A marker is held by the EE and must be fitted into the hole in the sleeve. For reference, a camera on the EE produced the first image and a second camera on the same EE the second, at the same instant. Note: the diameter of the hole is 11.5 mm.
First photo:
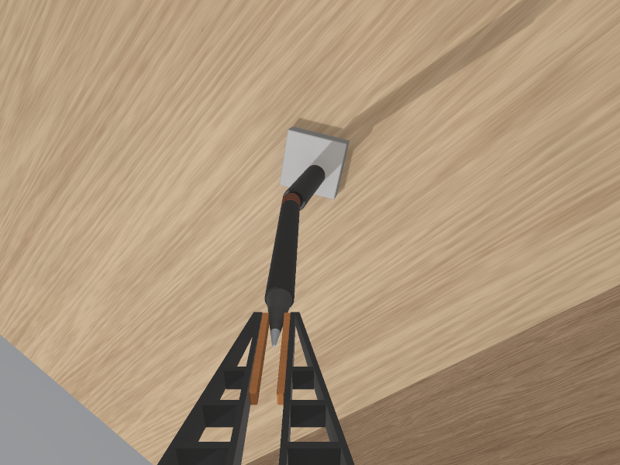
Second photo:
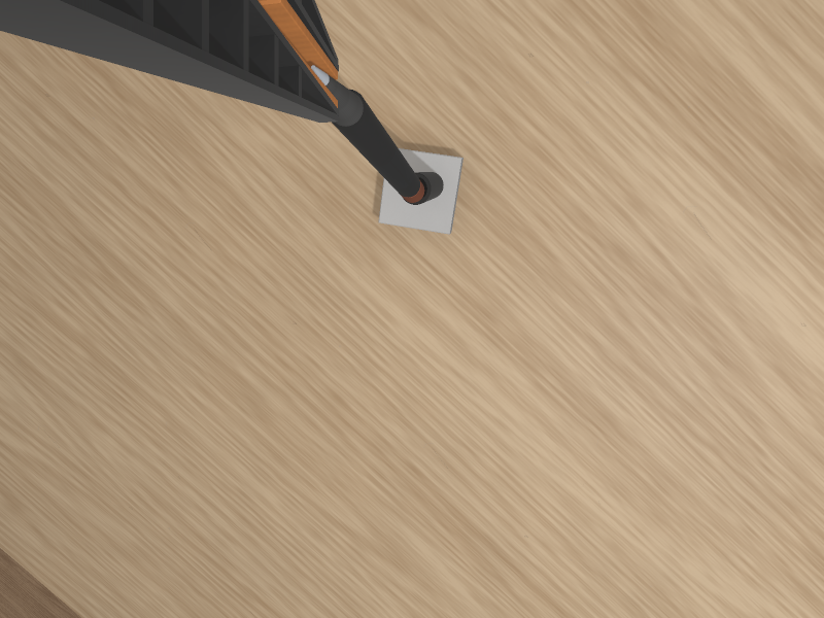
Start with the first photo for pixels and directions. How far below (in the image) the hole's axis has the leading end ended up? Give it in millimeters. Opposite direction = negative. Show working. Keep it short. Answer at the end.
Leading end at (291, 200), hole at (294, 200)
Gap along the axis ≈ 2.7 mm
Pushed straight in, it lands at (292, 199)
Its miss has a component of 0.8 px toward the top of the picture
Scale that way ≈ 1.53 px/mm
Offset = 0.8 / 1.53 = 0.5 mm
=> -0.5
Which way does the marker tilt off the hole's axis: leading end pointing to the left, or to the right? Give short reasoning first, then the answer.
Leading end at (291, 200)
50 mm back along its center line: (286, 236)
If it were straight, that would be at (261, 235)
The difference has a component of 24.4 px to the right
At about 1.93 px/mm, that's 24.4 / 1.93 = 12.6 mm
Its rear end leans asin(12.6 / 50) = 15° that way, so its leading end points to the left
=> Left
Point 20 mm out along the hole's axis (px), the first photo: (284, 212)
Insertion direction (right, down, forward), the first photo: [0.25, -0.42, 0.87]
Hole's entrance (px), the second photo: (415, 188)
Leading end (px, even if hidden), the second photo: (413, 191)
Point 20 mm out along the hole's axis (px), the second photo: (407, 190)
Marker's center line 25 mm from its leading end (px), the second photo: (402, 178)
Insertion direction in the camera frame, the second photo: [0.17, -0.25, 0.95]
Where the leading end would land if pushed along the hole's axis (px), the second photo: (414, 191)
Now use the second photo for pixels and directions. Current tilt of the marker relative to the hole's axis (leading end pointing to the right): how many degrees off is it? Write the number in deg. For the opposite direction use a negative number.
1
